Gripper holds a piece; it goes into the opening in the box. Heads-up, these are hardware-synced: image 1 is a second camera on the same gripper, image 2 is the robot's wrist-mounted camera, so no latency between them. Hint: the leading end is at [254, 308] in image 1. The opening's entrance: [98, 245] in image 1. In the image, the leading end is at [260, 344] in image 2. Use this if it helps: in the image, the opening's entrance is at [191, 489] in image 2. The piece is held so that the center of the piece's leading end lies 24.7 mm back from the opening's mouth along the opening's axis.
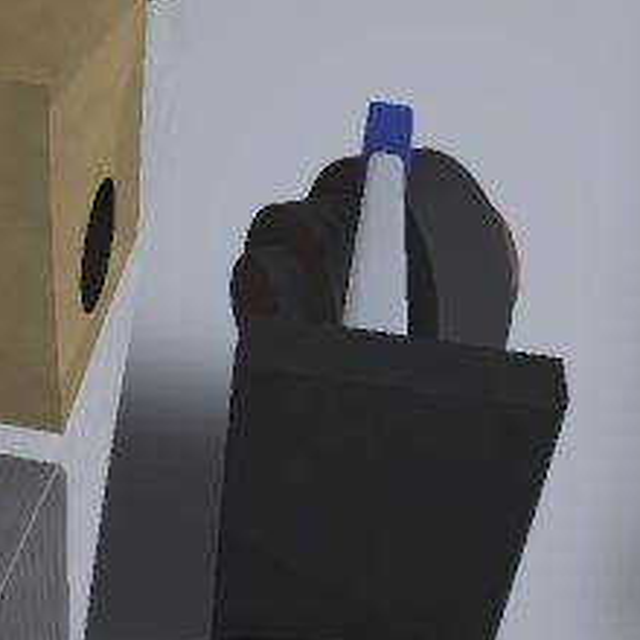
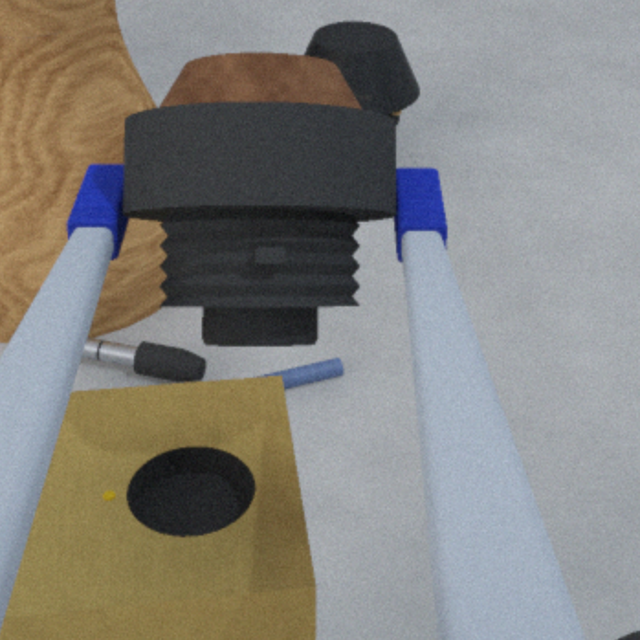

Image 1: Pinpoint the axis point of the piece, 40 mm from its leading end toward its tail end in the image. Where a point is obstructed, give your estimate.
[450, 267]
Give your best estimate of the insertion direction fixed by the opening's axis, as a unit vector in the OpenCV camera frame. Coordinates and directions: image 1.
[-0.98, -0.15, -0.09]
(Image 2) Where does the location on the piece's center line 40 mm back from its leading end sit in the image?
[261, 102]
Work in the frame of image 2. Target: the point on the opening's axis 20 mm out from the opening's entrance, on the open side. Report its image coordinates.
[185, 395]
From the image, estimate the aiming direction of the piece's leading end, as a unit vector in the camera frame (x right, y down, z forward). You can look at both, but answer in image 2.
[0.00, 1.00, -0.09]
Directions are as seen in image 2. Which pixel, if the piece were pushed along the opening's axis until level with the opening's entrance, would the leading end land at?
[262, 460]
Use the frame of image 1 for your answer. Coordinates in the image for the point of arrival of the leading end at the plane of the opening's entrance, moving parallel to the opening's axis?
[107, 285]
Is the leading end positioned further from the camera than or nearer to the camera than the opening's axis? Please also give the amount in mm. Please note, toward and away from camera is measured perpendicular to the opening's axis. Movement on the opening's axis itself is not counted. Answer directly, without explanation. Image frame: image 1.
further, 12.3 mm
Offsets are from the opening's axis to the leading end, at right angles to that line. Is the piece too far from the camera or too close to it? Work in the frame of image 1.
Too far from the camera, by 12.3 mm.
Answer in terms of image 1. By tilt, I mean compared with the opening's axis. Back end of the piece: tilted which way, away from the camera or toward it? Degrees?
Away from the camera, 30°
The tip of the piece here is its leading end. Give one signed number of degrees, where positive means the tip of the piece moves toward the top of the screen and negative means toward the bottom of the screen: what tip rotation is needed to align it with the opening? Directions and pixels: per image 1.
18
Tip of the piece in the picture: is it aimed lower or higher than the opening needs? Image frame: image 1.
lower
